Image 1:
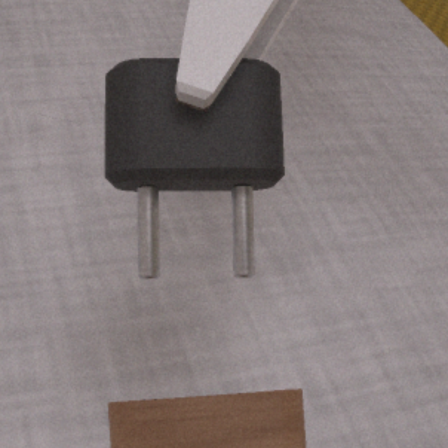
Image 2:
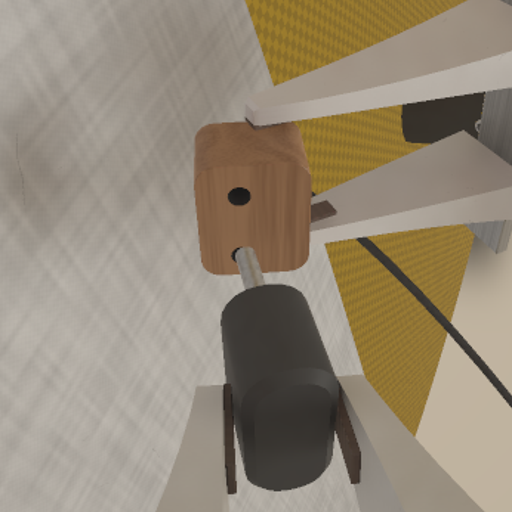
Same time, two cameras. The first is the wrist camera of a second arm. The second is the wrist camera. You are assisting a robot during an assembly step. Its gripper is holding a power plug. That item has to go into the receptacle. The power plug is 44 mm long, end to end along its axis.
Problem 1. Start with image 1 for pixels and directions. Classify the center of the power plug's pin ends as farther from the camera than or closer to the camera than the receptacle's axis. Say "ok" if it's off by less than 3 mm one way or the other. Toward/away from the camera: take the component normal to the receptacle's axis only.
ok
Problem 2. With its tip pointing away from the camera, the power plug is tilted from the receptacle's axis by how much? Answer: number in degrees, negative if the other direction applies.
+7
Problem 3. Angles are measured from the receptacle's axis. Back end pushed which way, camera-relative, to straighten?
Away from the camera.
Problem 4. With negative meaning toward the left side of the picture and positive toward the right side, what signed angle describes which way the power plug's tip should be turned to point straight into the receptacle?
+3°
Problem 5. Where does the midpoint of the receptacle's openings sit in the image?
(196,396)
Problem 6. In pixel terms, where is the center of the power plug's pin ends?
(196,278)
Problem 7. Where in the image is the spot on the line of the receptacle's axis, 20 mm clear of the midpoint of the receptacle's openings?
(189,295)
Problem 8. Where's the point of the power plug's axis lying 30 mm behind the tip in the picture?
(194,130)
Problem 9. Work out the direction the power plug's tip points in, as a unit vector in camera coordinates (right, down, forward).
[0.02, 1.00, -0.01]
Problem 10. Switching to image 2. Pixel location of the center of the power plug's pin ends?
(246,286)
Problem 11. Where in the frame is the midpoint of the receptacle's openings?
(240,227)
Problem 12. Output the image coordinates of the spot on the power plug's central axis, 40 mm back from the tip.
(287,428)
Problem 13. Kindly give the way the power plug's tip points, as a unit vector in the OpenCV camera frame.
[-0.18, -0.56, 0.81]
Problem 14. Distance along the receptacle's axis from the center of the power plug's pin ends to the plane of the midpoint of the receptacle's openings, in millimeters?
23.3 mm
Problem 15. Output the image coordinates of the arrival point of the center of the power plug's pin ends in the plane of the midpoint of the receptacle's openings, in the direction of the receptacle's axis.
(241,221)
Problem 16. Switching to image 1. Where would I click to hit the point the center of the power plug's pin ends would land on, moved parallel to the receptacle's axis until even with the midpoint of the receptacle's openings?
(205,395)
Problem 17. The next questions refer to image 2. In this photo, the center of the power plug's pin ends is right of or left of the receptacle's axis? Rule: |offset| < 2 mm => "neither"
neither
